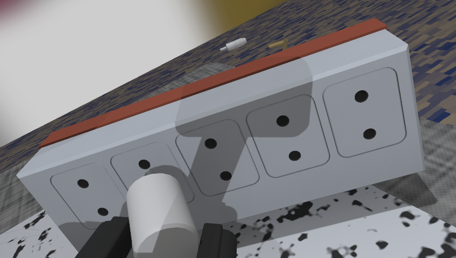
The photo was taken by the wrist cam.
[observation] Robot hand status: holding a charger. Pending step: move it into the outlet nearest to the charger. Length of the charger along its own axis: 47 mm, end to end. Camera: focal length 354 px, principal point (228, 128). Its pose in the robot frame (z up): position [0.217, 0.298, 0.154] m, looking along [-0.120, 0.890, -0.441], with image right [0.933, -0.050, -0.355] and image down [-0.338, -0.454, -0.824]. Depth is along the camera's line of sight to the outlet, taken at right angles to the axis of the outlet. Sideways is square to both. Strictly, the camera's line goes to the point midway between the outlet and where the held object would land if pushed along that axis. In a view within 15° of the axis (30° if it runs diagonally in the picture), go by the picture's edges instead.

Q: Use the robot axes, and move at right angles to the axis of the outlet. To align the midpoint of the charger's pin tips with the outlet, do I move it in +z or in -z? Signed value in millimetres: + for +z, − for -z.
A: +1.0

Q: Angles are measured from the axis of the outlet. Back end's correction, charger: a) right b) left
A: b

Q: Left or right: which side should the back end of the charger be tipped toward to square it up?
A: Left

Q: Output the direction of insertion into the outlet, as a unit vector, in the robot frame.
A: [0.08, 1.00, 0.00]

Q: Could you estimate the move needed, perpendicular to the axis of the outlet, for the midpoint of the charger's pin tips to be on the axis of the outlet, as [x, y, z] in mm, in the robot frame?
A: [0.0, 0.0, 1.0]

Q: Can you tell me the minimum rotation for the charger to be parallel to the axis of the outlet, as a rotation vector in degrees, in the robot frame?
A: [-6, 1, -19]

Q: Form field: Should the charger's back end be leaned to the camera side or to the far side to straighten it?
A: The back end should be leaned 8.3° to the far side.

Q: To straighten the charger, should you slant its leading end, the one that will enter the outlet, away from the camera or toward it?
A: toward

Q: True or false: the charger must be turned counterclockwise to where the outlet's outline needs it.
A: True

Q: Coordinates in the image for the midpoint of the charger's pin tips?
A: (151, 190)

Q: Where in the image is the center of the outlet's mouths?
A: (153, 179)

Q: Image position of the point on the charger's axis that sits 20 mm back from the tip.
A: (157, 219)

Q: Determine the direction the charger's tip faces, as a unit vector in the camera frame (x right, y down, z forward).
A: [-0.32, -0.44, 0.84]

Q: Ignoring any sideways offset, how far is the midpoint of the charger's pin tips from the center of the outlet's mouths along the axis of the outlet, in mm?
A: 7.1 mm

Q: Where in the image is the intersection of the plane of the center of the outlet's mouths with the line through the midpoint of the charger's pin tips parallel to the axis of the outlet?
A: (154, 181)

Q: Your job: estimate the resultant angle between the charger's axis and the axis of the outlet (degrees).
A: 20.4
